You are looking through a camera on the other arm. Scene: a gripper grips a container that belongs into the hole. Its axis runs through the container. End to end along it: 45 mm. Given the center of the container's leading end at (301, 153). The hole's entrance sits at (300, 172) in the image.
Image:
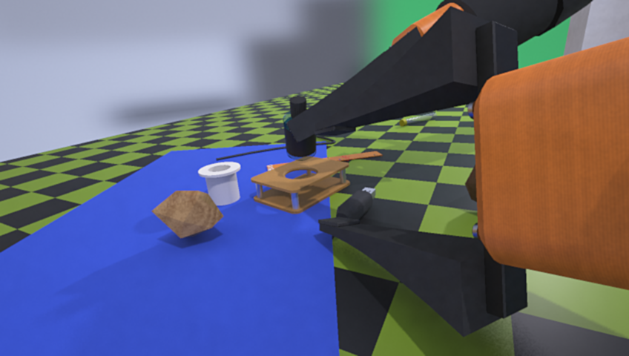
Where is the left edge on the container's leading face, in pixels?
(289, 154)

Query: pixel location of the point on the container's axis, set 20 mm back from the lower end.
(300, 131)

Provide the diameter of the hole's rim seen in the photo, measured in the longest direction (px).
32

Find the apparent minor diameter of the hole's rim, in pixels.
10

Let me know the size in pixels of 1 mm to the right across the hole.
1.3

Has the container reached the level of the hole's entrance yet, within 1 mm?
no

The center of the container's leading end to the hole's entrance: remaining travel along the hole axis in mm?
15.8 mm

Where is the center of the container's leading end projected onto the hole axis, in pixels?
(298, 153)

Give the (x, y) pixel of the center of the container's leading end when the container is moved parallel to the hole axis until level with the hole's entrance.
(303, 172)

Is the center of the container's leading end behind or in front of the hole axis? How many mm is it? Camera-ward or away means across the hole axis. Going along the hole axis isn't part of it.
Hard to tell from this view: somewhere between 7.0 mm in front and 4.0 mm behind. A closer look or another angle would help.

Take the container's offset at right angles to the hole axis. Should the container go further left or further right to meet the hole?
left

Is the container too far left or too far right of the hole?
right

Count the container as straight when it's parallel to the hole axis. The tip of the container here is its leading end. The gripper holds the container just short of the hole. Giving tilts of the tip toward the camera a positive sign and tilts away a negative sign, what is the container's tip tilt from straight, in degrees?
-21°

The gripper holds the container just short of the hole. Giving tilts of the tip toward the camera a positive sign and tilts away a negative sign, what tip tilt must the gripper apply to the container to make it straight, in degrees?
+21°

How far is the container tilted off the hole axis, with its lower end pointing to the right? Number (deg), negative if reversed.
-1
